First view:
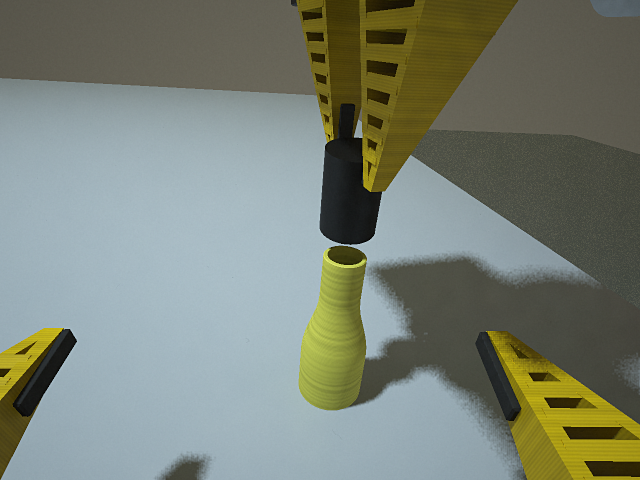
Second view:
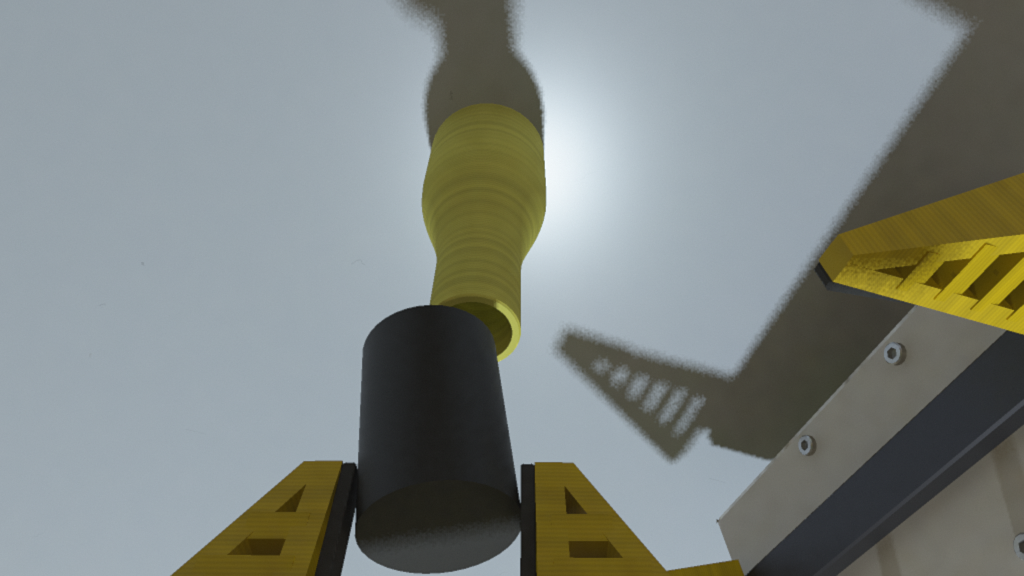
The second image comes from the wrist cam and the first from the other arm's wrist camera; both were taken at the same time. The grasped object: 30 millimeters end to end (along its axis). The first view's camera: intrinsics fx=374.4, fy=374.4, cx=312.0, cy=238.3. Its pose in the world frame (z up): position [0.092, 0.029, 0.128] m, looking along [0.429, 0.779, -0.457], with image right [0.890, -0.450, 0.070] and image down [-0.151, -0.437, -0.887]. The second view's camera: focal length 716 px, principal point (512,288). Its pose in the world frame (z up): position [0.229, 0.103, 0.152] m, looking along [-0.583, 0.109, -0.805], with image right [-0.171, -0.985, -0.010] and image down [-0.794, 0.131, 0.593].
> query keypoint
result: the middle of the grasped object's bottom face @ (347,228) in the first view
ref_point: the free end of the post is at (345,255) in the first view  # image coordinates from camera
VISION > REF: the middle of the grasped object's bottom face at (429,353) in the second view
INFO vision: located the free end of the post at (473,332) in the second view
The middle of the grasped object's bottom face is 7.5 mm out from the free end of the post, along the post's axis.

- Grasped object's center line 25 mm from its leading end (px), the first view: (355,163)
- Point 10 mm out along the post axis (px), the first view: (348,230)
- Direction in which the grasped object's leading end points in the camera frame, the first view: [-0.05, 0.81, 0.59]
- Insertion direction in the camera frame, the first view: [-0.07, 0.89, 0.46]
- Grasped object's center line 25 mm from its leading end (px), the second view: (437,495)
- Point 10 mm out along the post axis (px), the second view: (469,375)
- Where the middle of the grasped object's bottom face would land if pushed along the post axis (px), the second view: (434,321)
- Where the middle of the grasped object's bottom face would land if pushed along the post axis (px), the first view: (344,246)
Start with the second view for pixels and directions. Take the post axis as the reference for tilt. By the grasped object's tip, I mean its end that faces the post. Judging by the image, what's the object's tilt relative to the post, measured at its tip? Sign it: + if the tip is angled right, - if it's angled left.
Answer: -8°
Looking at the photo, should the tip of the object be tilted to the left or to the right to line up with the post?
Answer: To the right.
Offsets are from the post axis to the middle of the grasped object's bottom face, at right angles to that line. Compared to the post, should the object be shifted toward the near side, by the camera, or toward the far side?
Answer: Toward the far side, 1 mm.
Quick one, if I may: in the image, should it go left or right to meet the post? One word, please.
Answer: right
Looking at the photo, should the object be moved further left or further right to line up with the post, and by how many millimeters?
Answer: Further right, 6 mm
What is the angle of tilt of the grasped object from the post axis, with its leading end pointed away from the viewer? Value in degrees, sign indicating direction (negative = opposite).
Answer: -3
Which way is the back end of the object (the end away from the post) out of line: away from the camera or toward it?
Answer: Away from the camera
